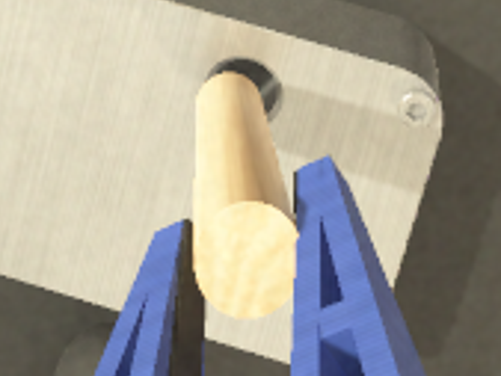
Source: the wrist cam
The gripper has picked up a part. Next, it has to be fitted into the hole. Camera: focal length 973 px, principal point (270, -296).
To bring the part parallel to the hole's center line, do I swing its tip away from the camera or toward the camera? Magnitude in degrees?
toward, 19.5°

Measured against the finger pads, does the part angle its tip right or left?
left

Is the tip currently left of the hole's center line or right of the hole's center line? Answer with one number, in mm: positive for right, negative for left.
-2

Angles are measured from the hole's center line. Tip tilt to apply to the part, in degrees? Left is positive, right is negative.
-5.4°

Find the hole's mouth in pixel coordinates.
(243, 93)

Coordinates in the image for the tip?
(228, 107)

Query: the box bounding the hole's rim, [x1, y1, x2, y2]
[210, 62, 276, 125]

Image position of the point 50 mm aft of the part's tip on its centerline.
(242, 213)

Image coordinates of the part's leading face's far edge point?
(221, 142)

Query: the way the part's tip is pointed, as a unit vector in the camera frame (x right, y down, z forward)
[-0.07, 0.16, 0.98]

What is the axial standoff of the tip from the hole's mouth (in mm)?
4 mm

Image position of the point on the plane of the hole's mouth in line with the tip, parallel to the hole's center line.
(232, 93)
